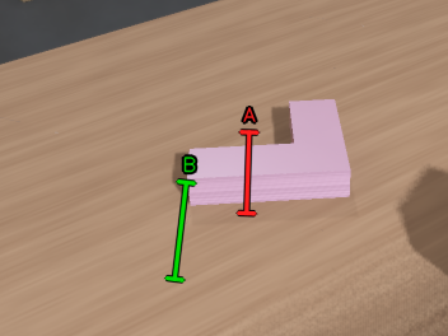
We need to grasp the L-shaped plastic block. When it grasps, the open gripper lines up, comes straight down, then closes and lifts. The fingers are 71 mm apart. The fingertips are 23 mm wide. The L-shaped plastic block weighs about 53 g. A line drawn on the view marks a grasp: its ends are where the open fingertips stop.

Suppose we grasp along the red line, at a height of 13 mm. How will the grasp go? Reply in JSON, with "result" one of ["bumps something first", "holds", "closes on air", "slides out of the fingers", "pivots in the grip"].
{"result": "holds"}
